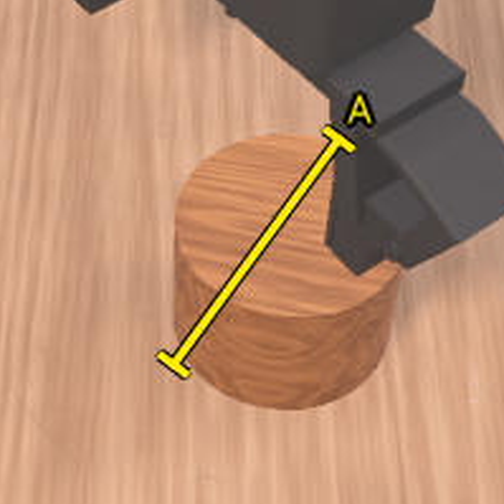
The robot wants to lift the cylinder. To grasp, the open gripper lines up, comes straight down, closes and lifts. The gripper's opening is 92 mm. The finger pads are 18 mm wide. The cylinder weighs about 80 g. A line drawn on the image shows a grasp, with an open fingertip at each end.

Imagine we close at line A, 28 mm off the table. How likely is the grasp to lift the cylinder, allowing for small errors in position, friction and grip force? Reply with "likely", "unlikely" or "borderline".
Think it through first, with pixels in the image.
Open fingertips: (173, 364) and (338, 139)
Way in: clear.
The fingers overlap it by 16 mm from their tips.
Width at the pads: 61 mm
Once gripped, the pads press on it head-on.
Weight: about 80 g
Center of mass: (286, 270), 8 mm horizontally from the middle of where it's gripped
The pads can hold that.
Answer: likely
